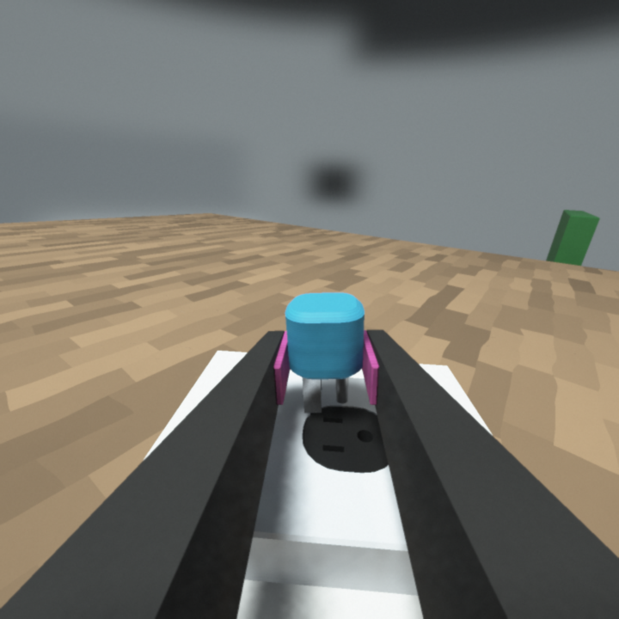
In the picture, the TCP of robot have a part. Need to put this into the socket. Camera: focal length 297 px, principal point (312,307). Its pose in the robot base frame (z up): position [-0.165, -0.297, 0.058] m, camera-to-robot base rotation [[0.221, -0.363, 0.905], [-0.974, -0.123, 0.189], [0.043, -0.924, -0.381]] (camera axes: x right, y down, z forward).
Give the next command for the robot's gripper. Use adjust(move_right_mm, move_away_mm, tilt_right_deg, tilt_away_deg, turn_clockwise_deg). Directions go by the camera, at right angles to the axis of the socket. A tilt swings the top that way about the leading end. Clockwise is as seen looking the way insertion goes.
adjust(8.9, -13.4, 5, 1, 1)
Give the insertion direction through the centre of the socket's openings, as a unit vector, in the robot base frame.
[0.00, 0.00, -1.00]
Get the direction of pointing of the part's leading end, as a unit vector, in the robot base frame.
[0.02, -0.08, -1.00]
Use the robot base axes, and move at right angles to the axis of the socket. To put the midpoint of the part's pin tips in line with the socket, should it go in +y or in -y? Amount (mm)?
-y, 10 mm
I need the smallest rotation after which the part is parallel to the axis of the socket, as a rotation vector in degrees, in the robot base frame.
[5, 1, 0]
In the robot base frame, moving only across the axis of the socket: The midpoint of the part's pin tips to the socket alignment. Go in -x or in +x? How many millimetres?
-x, 13 mm
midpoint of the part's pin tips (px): (326,400)
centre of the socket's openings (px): (348,434)
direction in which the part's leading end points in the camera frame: [0.04, 0.92, 0.39]
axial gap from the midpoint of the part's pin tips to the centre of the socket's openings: 2 mm
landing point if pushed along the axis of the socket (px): (326,405)
